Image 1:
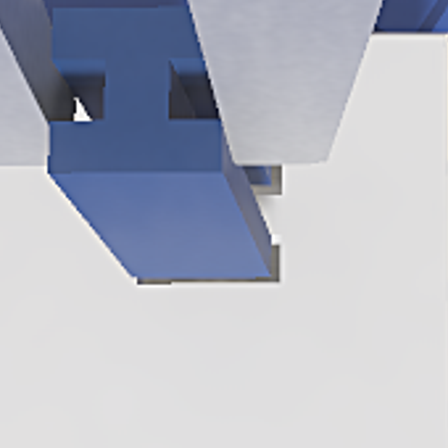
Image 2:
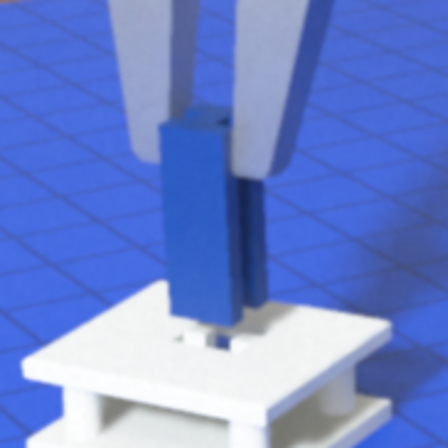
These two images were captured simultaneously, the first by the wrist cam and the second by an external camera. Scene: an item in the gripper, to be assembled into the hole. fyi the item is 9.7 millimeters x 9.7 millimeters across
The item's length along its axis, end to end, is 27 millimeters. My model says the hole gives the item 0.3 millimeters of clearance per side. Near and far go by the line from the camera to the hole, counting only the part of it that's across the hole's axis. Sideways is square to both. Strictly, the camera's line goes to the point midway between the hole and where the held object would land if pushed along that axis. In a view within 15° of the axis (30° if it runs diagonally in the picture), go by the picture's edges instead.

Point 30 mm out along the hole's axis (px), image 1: [141, 62]
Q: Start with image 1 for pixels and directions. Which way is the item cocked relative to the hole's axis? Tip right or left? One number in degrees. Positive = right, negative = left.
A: +1
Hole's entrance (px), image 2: [223, 334]
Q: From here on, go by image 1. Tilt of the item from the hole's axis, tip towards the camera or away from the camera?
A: Away
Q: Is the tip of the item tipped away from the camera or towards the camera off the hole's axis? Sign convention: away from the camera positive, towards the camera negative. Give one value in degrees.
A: +2
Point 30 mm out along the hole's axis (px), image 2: [217, 120]
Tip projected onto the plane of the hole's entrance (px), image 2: [219, 336]
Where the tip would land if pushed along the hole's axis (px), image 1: [209, 226]
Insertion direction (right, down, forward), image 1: [-0.03, 0.22, 0.97]
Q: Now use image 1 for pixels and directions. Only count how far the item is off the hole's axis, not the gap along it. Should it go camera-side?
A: No.
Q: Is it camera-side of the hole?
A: Yes.
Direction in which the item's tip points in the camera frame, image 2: [0.09, 0.90, 0.43]
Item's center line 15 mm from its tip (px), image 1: [169, 150]
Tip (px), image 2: [219, 309]
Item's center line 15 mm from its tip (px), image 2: [213, 204]
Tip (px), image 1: [202, 210]
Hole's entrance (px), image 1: [210, 215]
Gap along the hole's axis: 4.0 mm
